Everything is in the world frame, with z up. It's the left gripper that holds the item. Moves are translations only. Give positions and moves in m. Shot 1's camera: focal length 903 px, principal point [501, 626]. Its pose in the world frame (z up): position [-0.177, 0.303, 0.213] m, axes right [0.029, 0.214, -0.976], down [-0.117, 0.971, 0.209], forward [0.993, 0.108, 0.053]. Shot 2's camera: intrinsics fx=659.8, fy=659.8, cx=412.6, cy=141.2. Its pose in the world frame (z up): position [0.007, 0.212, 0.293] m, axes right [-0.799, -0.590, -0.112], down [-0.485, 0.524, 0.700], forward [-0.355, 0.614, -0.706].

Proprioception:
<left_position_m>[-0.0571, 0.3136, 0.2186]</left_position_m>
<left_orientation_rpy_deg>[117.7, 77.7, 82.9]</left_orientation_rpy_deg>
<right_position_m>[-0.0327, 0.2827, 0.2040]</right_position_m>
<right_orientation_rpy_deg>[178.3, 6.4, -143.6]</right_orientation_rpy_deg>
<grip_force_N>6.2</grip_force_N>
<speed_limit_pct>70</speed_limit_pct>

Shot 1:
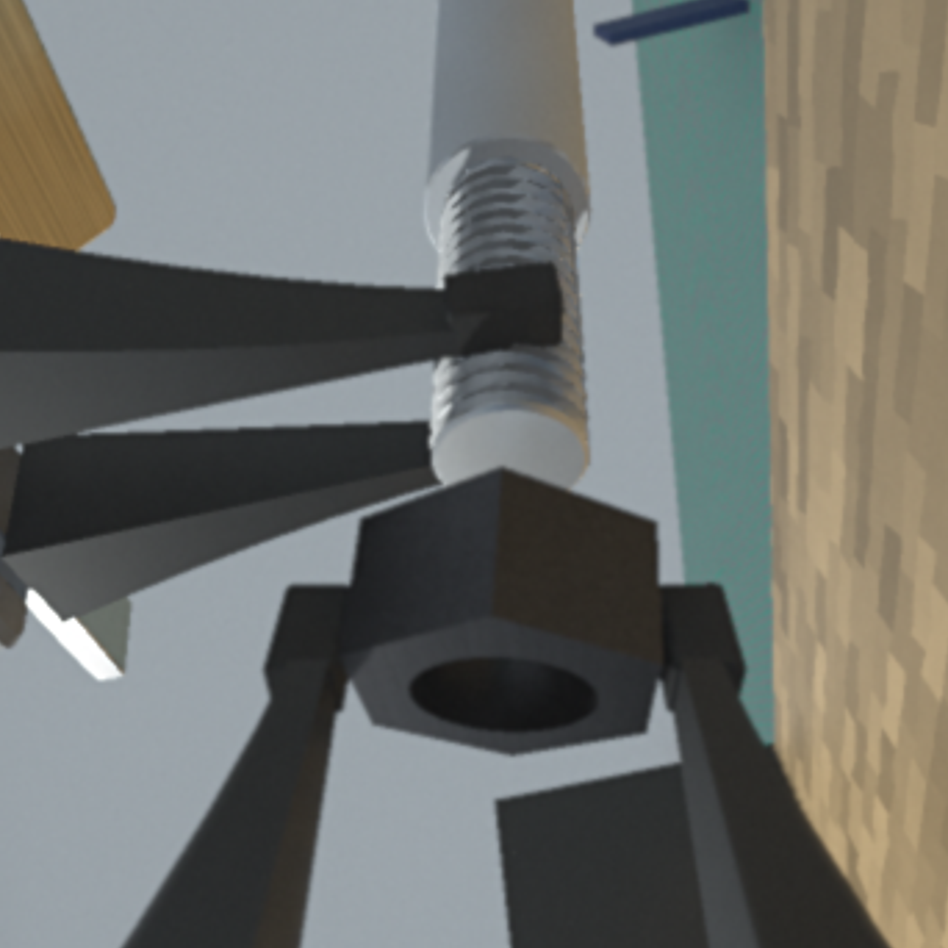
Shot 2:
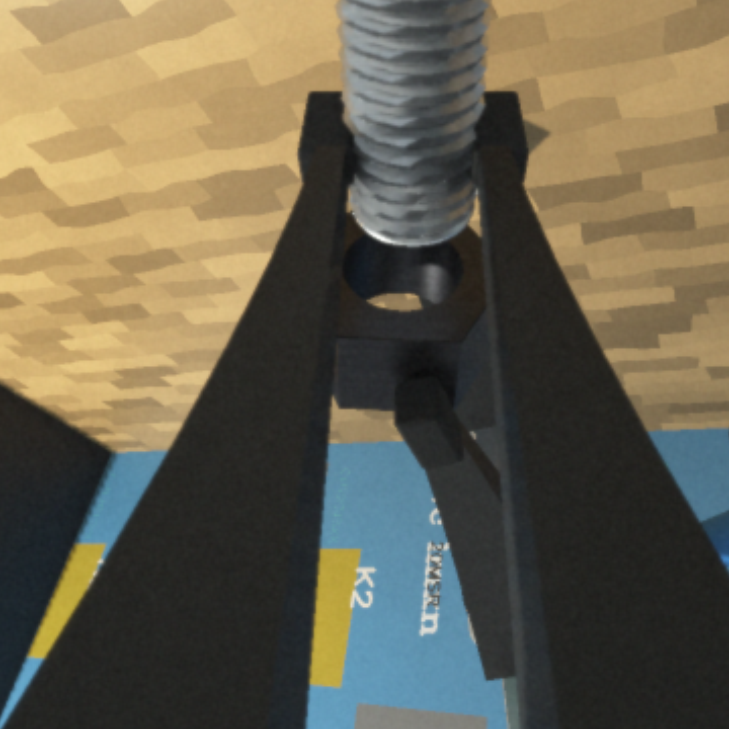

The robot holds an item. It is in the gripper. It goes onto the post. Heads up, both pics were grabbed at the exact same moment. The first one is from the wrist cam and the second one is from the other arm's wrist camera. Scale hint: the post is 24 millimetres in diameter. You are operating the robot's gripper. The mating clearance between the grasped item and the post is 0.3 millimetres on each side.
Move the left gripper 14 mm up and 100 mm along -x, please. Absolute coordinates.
[-0.1571, 0.3136, 0.2326]
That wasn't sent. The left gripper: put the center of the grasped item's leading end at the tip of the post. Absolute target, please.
[-0.0491, 0.2996, 0.2159]
